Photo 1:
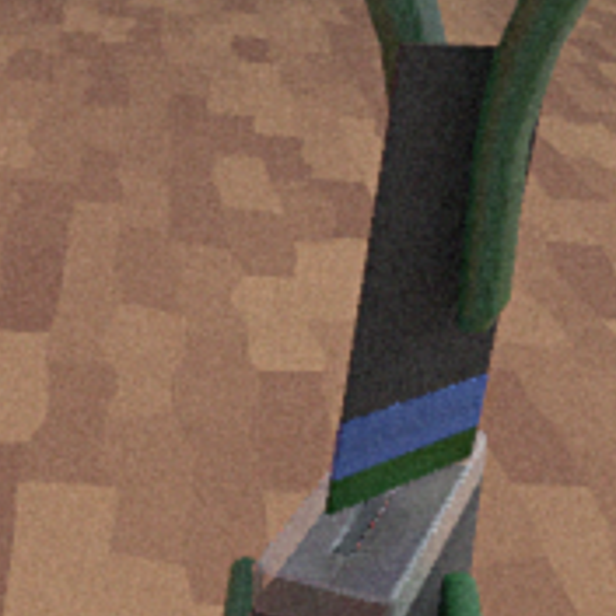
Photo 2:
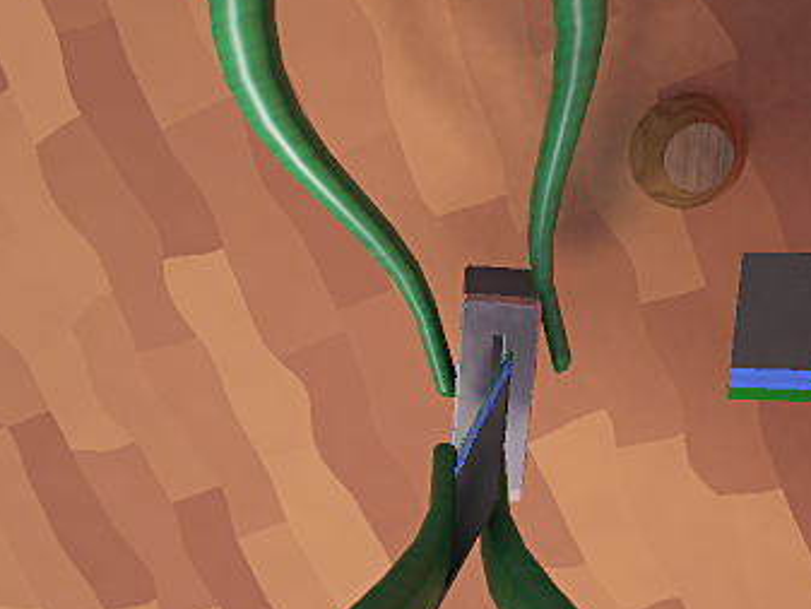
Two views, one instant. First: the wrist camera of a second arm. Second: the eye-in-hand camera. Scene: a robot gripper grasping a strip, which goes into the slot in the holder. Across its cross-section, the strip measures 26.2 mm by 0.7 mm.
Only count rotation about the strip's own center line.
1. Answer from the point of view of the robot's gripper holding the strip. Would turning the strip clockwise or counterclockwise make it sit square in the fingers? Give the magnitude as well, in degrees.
Counterclockwise, 19°
